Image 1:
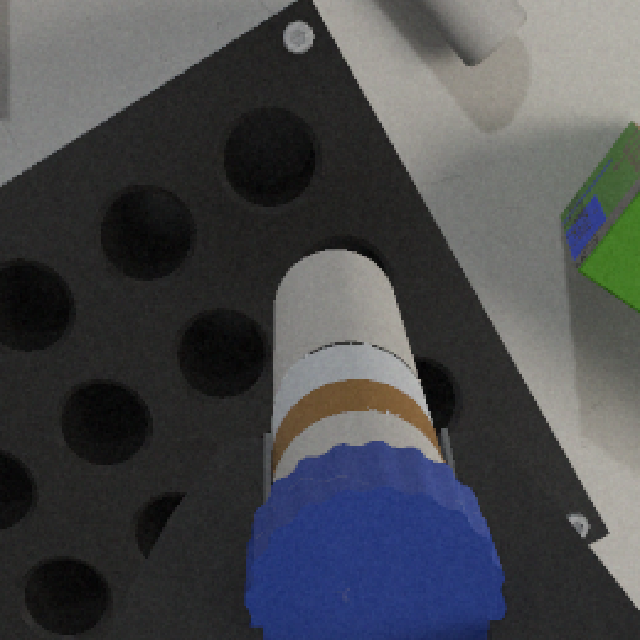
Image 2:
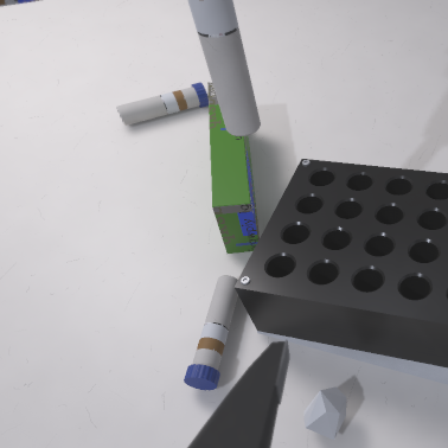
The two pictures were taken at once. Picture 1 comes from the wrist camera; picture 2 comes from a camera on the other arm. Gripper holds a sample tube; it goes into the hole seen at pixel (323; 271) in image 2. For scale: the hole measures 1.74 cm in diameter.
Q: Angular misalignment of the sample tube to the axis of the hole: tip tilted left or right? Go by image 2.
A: left

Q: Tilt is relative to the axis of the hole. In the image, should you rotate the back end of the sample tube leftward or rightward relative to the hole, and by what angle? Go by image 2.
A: Leftward, 3.7°

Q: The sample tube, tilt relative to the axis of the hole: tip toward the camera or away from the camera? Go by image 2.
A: toward

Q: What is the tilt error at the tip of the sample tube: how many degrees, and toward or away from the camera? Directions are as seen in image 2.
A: 2.0° toward the camera

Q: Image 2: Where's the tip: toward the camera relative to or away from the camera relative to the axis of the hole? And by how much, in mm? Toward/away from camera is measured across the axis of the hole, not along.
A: 27.5 mm away

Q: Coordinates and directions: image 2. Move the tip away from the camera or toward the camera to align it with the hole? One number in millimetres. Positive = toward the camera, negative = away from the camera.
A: 27.5

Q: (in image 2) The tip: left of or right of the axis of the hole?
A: left

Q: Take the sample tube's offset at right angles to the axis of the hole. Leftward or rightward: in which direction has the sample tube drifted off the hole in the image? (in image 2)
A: Leftward
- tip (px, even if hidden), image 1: (334, 306)
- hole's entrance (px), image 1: (144, 236)
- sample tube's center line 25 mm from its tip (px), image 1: (343, 368)
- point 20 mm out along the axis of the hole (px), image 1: (133, 255)
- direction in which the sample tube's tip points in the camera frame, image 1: [-0.01, -0.38, 0.92]
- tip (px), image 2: (244, 127)
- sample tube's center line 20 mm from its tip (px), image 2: (232, 82)
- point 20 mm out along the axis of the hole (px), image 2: (317, 248)
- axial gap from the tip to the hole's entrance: 79.8 mm
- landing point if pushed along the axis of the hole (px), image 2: (284, 248)
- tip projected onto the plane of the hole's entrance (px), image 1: (318, 216)
